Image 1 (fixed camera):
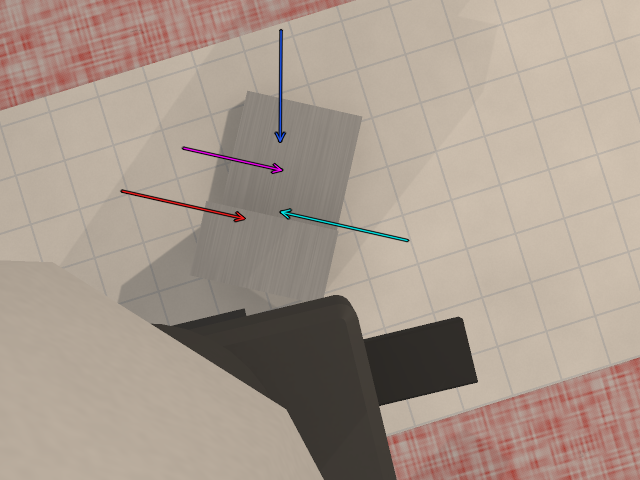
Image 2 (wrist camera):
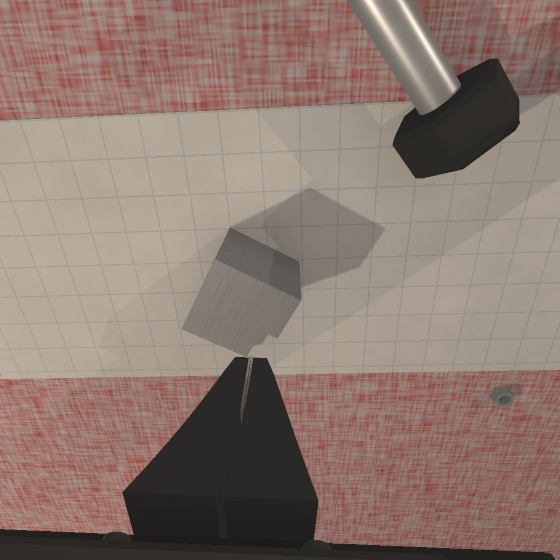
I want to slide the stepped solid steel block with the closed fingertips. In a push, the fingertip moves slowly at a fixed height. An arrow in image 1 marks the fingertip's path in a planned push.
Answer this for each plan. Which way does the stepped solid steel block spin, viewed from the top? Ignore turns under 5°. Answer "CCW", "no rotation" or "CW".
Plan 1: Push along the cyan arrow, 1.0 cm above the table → CCW
